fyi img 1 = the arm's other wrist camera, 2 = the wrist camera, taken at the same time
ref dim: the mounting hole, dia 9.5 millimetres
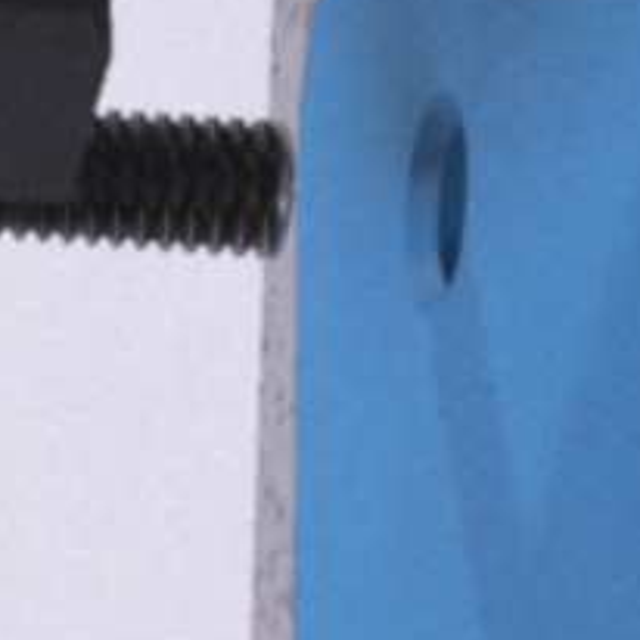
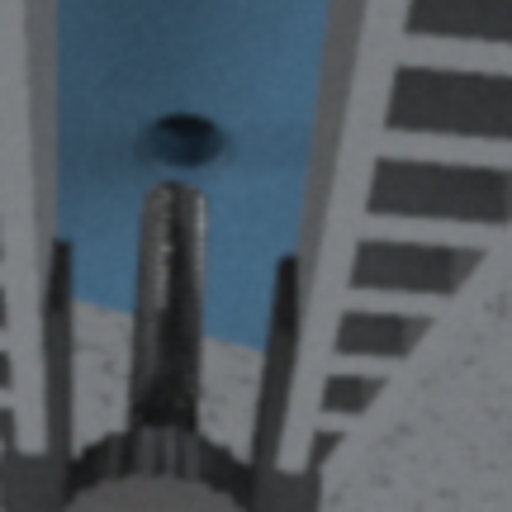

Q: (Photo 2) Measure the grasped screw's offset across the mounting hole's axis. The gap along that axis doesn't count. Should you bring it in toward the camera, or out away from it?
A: In toward the camera

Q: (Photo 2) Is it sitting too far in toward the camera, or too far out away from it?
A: Too far out away from it

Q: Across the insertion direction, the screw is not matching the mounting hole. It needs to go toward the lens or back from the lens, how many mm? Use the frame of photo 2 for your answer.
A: Toward the lens, 0.9 mm.

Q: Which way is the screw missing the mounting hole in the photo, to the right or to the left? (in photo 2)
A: It's missing it to the left.

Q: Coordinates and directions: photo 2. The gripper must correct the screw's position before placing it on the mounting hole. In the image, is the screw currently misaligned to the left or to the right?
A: To the left
